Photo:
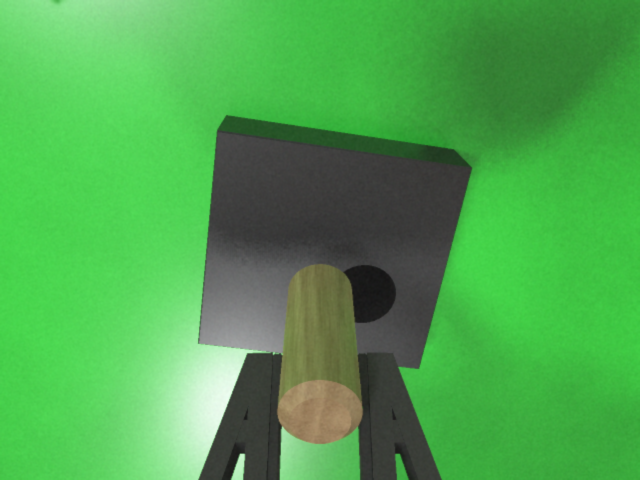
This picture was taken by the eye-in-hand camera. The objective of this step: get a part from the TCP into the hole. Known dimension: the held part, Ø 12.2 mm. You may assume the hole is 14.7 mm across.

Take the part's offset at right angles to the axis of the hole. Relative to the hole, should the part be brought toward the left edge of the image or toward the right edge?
It should be brought toward the right edge.
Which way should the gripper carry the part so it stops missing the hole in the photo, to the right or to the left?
It should carry it to the right.
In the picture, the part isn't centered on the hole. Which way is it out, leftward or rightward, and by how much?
Leftward, 8.7 mm
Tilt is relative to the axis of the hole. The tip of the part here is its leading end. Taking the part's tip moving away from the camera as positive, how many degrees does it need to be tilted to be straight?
5°
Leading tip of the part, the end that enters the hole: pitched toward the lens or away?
Toward the lens
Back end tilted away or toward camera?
away
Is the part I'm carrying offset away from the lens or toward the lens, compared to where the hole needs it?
It's offset toward the lens.
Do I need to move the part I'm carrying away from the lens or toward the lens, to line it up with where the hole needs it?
I need to move it away from the lens.
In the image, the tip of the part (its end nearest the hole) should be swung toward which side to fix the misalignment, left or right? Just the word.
left
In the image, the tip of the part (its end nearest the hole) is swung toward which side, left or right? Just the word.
right
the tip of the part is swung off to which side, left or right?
right
